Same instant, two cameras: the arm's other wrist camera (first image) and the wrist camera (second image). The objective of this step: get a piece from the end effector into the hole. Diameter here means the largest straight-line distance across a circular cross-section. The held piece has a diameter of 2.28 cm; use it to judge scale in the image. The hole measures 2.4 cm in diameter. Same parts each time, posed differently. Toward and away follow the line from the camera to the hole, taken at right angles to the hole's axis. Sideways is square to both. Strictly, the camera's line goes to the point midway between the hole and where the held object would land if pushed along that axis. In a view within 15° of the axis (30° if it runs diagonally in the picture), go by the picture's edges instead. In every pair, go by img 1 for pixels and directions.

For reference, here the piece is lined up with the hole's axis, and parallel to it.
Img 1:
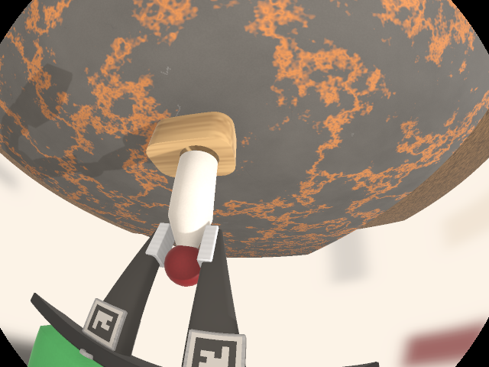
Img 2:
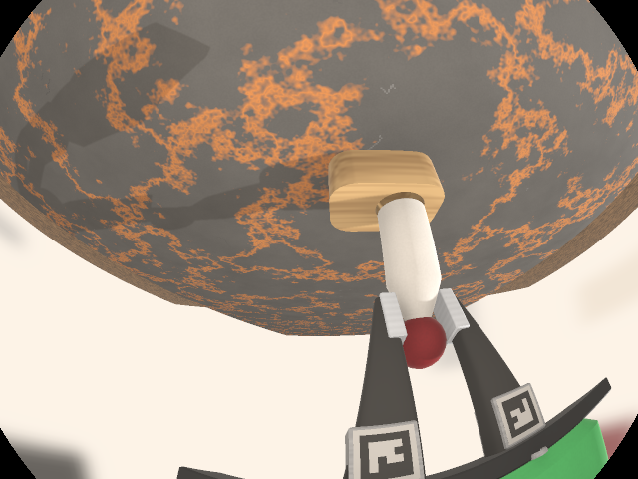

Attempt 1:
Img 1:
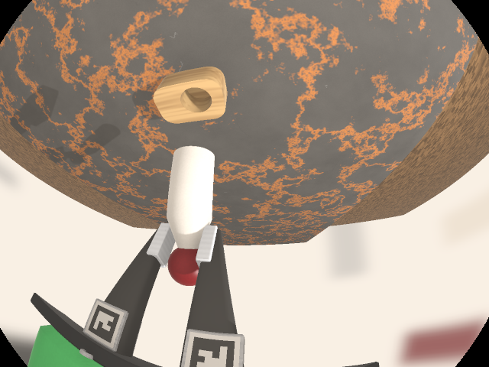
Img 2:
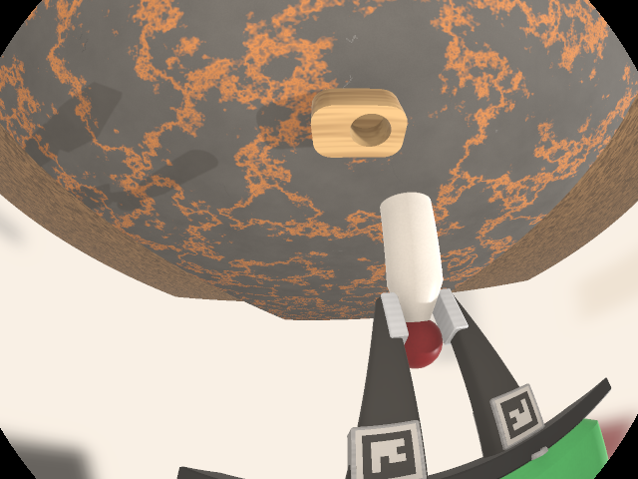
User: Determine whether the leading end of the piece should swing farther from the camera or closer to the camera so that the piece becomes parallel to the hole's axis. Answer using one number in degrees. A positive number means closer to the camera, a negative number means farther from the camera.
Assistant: -8
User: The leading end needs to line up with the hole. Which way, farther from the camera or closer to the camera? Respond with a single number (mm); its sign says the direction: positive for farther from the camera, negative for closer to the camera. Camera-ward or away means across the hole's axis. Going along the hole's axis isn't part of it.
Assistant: 3.5
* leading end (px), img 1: (194, 155)

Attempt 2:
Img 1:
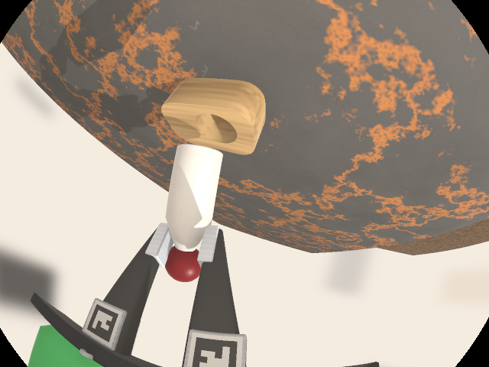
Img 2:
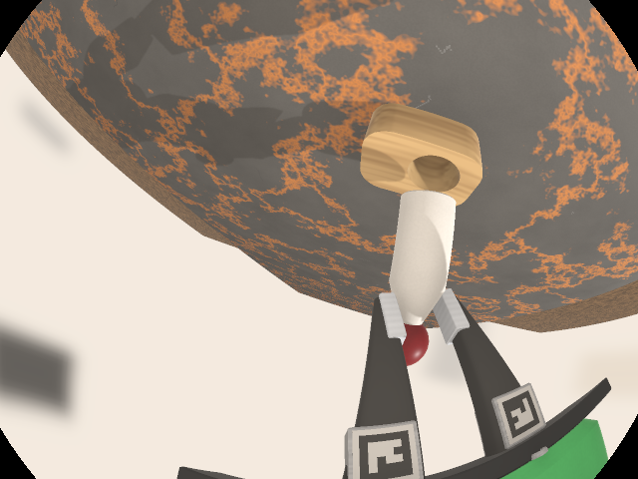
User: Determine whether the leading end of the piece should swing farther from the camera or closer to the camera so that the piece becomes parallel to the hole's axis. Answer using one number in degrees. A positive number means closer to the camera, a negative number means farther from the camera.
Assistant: -12
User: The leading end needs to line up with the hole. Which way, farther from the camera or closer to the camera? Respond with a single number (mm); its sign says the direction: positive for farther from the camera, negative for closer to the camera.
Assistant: 0.2
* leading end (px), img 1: (200, 150)
